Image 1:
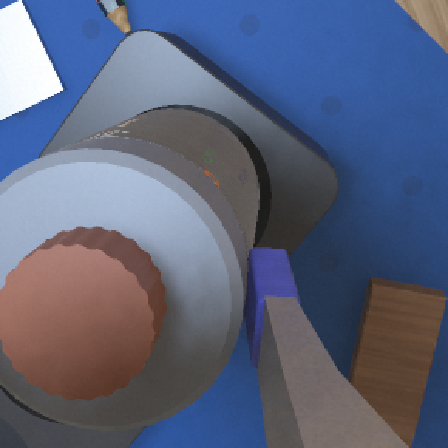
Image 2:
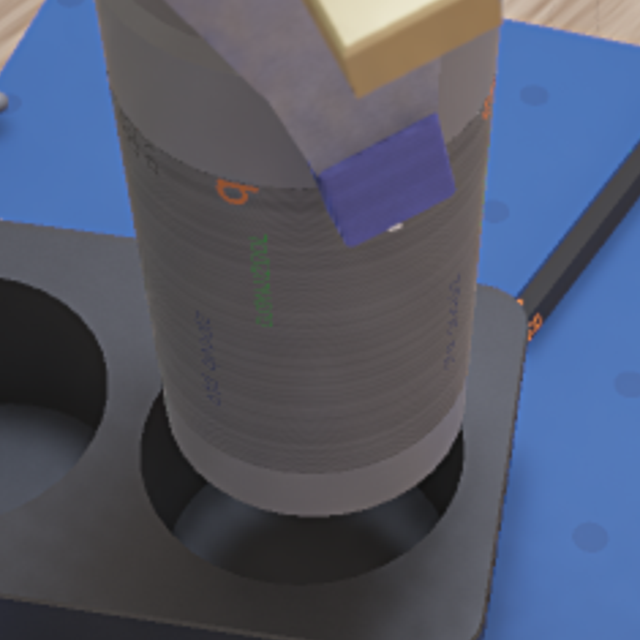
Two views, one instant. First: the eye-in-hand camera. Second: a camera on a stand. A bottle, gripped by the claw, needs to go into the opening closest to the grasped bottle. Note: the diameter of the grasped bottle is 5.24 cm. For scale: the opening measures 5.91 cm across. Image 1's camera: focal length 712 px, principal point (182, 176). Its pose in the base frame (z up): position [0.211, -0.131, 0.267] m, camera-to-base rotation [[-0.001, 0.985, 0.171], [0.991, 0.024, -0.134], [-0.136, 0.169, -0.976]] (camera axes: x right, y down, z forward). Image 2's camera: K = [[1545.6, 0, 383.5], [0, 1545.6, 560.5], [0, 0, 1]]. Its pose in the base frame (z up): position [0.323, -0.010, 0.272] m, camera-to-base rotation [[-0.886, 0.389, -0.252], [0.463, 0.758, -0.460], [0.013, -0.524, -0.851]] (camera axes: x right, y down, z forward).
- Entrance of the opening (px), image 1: (179, 196)
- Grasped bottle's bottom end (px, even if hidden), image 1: (173, 193)
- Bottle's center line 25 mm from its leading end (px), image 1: (160, 210)
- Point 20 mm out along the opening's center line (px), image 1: (170, 209)
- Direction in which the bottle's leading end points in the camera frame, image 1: [0.14, -0.17, 0.98]
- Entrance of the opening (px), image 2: (302, 445)
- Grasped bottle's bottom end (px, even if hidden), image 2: (316, 398)
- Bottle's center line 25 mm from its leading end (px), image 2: (312, 303)
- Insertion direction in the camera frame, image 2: [-0.01, 0.52, 0.85]
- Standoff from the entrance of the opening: 12.0 mm
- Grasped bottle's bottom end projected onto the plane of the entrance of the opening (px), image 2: (318, 438)
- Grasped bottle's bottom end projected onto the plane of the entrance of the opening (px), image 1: (179, 186)

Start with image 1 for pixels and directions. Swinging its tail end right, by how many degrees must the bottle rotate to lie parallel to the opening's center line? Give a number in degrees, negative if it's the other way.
0

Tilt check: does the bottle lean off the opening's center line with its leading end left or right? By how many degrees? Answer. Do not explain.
0°

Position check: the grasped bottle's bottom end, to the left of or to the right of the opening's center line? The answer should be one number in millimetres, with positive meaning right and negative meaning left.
-0.1

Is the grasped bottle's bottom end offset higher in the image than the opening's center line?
Yes

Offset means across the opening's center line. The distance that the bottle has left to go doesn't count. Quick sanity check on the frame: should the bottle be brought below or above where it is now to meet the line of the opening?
Below
